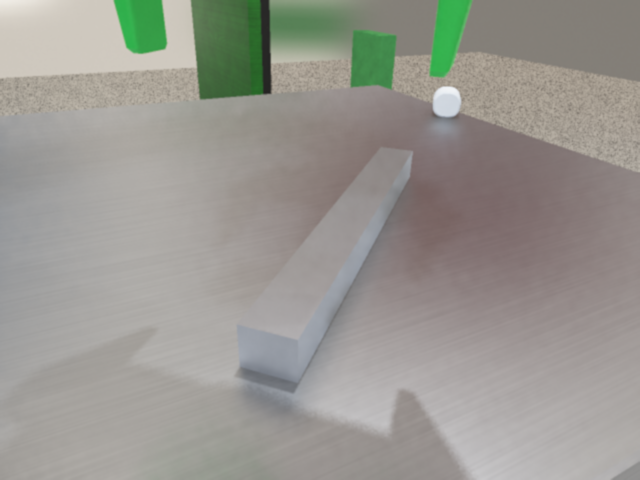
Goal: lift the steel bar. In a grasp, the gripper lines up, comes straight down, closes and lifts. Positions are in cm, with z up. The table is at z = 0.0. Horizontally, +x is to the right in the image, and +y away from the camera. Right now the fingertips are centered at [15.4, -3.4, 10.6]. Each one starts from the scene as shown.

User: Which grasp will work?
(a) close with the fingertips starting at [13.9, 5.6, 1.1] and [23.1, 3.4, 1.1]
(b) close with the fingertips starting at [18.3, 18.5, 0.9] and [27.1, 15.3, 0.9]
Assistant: (a)

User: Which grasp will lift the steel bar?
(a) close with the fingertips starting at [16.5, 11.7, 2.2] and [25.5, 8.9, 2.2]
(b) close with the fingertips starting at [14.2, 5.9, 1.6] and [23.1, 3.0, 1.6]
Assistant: (b)
